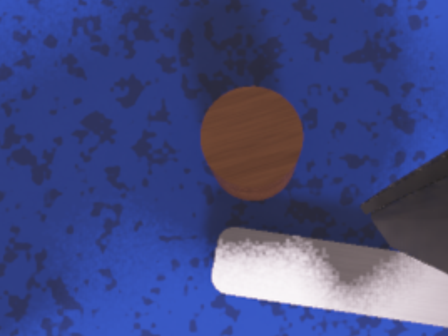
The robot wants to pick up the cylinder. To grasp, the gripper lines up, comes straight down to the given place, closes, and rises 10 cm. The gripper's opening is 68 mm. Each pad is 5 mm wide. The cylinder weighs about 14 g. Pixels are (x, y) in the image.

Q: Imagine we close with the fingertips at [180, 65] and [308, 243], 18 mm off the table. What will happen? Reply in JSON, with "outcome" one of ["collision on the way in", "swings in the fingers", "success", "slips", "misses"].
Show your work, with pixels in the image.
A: Way in: clear.
The fingers overlap it by 17 mm from their tips.
Width at the pads: 28 mm
Once gripped, the pads press on it about 5° from head-on.
Weight: about 14 g
Center of mass: [252, 148], 3 mm horizontally from the middle of where it's gripped
The pads can hold that.
Answer: {"outcome": "success"}
